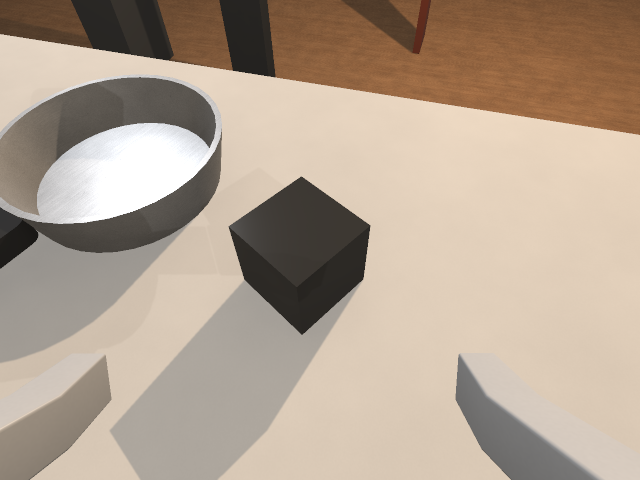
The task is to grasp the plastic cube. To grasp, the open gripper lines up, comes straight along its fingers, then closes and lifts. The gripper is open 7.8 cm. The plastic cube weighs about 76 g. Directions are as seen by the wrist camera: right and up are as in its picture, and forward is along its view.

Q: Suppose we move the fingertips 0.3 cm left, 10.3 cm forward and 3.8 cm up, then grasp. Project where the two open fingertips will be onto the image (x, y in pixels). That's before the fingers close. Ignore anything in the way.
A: [213, 224] and [377, 223]

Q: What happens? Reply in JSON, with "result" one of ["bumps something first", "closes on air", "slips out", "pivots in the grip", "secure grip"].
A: {"result": "secure grip"}

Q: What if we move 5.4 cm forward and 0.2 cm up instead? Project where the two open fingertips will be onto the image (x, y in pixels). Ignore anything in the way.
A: [186, 321] and [405, 321]

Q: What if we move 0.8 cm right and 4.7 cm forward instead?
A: [204, 331] and [435, 330]

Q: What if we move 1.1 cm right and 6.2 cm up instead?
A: [155, 100] and [504, 97]

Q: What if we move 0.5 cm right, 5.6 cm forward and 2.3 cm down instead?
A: [201, 389] and [417, 389]

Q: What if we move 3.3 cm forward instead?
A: [164, 341] and [420, 340]
